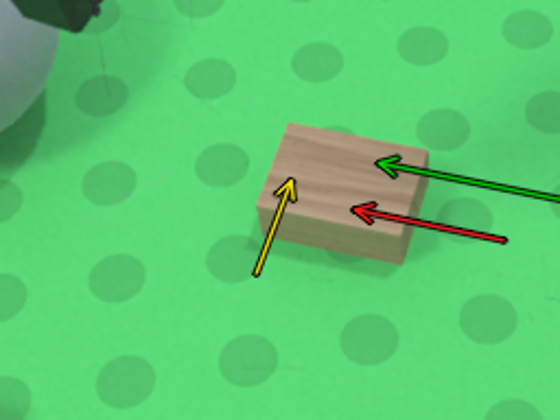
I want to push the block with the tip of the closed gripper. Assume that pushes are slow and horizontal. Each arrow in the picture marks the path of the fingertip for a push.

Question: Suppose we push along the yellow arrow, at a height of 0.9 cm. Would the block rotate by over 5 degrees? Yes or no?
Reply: Yes
